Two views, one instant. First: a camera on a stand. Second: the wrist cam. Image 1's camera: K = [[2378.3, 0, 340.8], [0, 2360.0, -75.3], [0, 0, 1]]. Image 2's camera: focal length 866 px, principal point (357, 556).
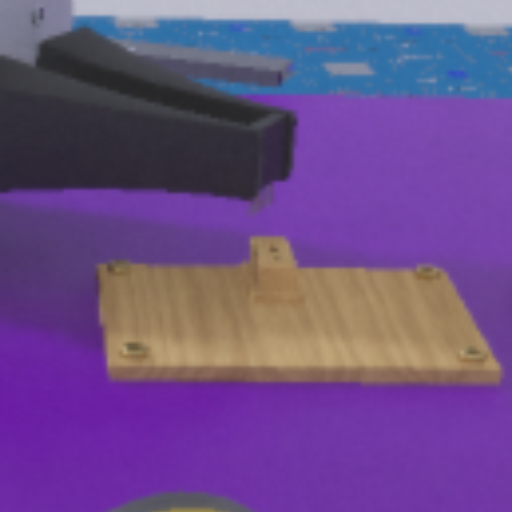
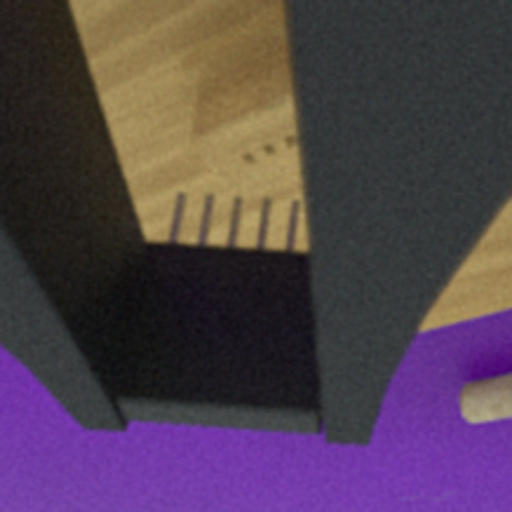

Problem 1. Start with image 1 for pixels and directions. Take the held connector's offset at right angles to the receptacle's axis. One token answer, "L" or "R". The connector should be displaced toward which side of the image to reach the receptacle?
R
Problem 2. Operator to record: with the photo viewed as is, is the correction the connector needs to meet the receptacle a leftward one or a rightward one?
Rightward
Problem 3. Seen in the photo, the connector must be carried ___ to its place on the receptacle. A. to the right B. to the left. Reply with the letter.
A
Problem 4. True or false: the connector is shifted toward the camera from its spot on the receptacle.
True
